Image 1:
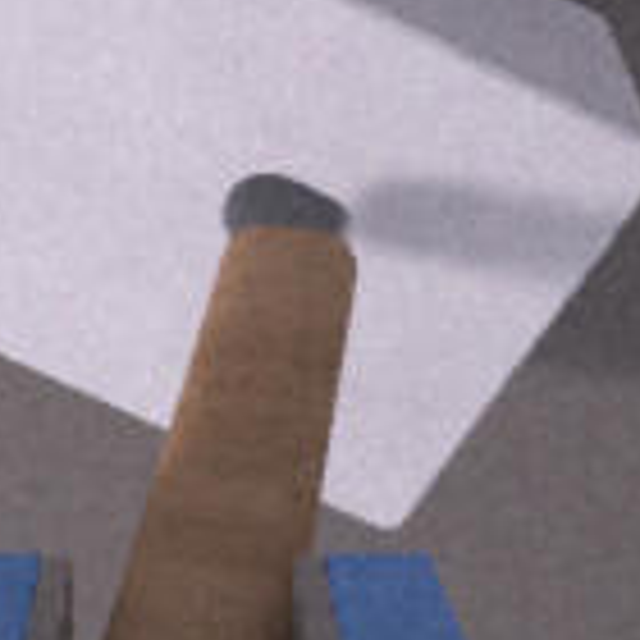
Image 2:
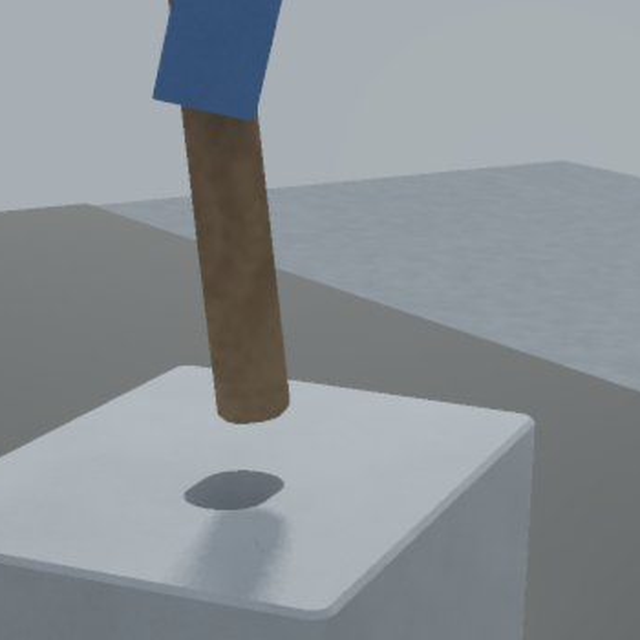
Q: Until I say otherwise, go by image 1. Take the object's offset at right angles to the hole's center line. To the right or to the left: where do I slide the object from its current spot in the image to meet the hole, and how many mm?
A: To the left, 1.0 mm

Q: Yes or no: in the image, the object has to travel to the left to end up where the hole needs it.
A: Yes

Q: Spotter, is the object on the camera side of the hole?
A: Yes

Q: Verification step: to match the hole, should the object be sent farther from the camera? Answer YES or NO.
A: YES

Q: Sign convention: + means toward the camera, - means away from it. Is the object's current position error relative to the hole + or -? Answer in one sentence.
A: The error is +.

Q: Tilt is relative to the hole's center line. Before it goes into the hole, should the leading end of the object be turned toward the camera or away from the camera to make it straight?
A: away

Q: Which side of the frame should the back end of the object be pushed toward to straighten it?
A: Right

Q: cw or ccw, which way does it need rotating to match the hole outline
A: cw
